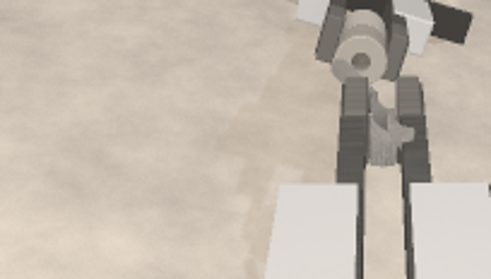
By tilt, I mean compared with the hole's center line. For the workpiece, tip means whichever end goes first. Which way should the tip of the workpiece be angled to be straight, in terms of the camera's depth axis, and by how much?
Toward the camera, 3°
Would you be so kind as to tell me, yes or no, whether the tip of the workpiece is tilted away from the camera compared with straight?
Yes
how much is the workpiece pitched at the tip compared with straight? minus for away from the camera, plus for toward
-3°
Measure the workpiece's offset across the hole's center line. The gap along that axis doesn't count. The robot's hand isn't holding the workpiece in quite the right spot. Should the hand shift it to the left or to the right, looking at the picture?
It should shift it to the right.
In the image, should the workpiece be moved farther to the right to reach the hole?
Yes
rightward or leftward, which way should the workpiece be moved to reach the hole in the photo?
rightward
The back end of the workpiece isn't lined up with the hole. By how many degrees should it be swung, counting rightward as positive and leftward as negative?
-17°
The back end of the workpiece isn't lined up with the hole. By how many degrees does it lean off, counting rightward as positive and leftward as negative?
+17°
